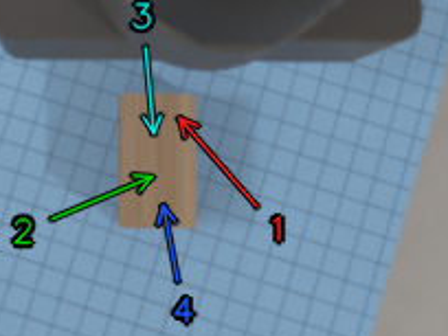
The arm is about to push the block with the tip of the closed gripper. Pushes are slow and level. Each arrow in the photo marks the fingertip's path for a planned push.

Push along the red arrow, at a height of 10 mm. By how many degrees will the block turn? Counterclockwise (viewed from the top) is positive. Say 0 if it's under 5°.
25
